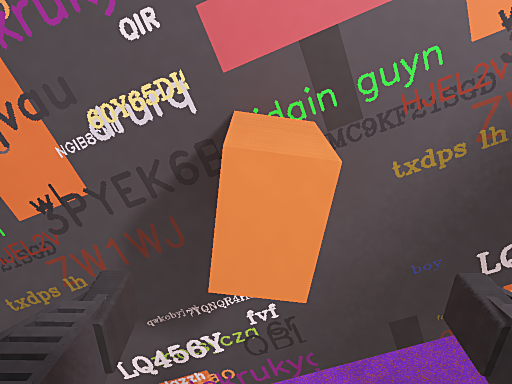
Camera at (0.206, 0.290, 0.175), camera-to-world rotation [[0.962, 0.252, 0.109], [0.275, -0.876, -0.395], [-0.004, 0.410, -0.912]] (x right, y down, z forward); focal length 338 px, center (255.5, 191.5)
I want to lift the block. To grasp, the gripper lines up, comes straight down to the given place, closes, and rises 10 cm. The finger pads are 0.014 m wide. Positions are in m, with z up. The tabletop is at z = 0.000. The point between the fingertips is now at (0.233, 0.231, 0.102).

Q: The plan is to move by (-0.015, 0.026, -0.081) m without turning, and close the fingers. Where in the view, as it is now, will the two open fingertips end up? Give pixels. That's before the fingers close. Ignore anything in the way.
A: (168, 123) and (355, 124)

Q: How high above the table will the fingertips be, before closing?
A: 0.021 m

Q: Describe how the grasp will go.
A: It's held firmly, and lifts cleanly.

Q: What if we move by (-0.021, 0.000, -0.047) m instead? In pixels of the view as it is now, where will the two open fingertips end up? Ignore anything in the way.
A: (122, 200) and (338, 201)

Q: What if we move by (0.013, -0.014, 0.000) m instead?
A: (172, 339) and (462, 342)
